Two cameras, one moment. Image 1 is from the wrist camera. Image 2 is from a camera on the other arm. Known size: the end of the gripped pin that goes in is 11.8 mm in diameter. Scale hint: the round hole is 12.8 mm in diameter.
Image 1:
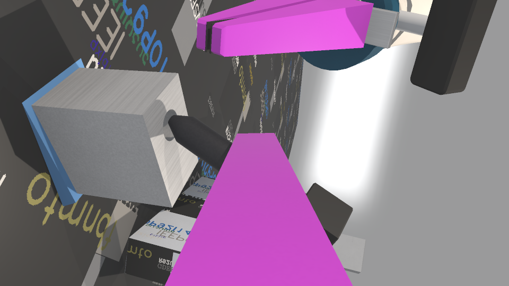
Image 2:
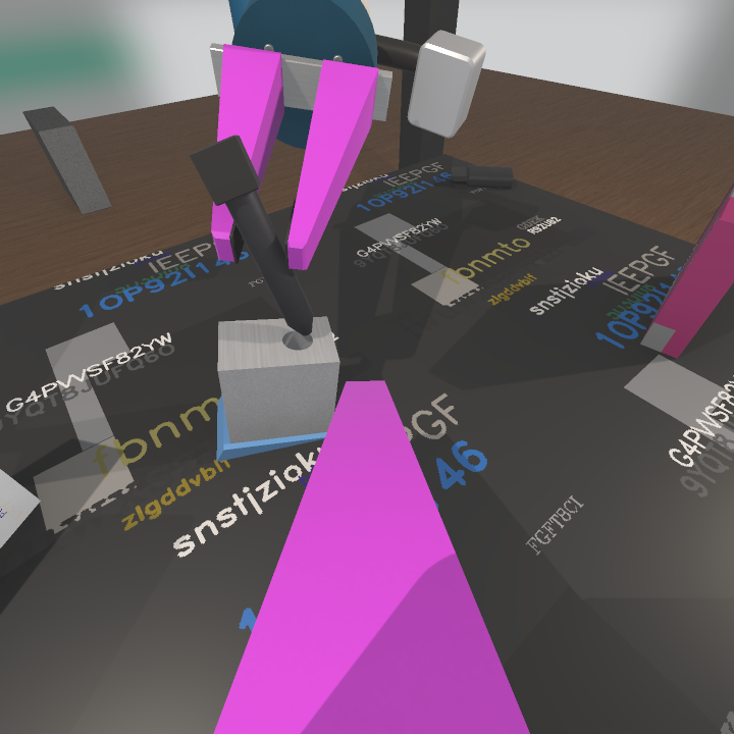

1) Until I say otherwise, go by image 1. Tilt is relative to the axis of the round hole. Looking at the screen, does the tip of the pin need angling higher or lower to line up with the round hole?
Lower
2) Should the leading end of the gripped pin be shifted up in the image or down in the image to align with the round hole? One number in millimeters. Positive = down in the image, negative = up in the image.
2.3
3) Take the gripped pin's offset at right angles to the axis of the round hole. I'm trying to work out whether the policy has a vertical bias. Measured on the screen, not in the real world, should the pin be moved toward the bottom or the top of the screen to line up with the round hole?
Bottom
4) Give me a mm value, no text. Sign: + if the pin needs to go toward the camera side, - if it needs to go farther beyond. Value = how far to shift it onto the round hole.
-3.8
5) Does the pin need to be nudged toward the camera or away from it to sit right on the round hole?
Away from it
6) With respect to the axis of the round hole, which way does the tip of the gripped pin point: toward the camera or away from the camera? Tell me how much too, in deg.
Toward, 1.7°
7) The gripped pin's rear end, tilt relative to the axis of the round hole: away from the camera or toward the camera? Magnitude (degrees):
Away, 1.7°
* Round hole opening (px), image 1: (170, 125)
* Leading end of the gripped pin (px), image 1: (171, 119)
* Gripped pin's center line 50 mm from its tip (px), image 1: (278, 193)
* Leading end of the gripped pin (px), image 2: (307, 333)
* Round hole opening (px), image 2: (297, 340)
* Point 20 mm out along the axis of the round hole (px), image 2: (298, 300)
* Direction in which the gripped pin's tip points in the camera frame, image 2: [0.33, 0.79, 0.52]
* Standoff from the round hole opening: 2.1 mm
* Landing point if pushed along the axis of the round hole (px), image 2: (307, 337)
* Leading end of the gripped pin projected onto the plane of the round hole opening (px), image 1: (166, 119)
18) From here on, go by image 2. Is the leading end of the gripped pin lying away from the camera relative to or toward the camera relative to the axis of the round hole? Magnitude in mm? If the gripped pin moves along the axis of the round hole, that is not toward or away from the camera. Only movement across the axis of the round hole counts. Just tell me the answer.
Away, 2.2 mm
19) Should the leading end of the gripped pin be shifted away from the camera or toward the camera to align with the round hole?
Toward
